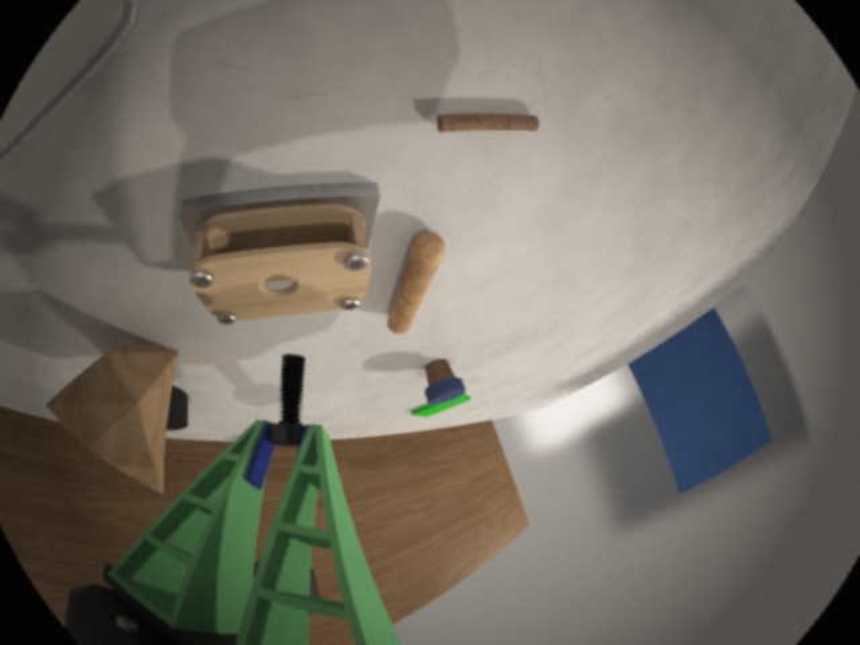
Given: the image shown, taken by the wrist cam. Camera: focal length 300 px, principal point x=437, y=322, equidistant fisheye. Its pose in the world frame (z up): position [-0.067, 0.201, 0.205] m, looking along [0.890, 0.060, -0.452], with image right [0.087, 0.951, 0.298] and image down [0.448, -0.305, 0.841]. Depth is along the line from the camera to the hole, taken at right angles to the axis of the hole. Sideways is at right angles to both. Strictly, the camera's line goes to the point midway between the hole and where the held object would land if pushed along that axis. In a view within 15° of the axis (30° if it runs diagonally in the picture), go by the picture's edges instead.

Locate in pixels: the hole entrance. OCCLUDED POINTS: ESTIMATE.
x=278, y=286
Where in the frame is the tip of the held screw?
x=294, y=356
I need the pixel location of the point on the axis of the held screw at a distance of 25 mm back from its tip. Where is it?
x=290, y=438
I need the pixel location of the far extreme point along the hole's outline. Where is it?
x=279, y=294
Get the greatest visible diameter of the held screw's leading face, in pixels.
24 px
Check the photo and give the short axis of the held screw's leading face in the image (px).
5 px
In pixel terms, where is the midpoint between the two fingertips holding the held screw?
x=291, y=428
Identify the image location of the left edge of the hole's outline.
x=263, y=287
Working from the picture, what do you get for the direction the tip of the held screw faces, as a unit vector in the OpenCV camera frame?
[-0.04, -0.94, 0.33]
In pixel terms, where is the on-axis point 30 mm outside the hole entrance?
x=286, y=388
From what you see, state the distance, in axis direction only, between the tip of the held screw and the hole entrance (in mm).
18 mm
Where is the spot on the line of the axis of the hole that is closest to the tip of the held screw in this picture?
x=281, y=343
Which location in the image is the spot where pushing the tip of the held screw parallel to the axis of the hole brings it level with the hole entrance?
x=289, y=305
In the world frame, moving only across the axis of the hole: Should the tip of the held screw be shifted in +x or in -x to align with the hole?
-x
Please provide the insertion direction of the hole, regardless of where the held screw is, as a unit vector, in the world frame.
[-0.13, 0.05, -0.99]
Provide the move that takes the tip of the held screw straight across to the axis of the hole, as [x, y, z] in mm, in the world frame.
[-12.2, 2.8, 1.8]
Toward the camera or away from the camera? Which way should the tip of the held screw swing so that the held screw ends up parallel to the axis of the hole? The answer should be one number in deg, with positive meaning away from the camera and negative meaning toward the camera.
+7
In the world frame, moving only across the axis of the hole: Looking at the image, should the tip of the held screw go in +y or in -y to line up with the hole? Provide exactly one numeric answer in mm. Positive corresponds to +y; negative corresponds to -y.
+3
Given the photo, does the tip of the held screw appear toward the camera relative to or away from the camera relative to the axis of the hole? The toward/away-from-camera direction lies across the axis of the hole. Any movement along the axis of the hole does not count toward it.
Away
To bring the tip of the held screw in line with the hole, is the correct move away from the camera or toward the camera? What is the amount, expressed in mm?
Toward, 12 mm
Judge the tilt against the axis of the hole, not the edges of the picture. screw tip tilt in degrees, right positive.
11
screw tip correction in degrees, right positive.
-11
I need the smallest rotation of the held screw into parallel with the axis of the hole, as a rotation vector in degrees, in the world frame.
[-13, 0, 2]
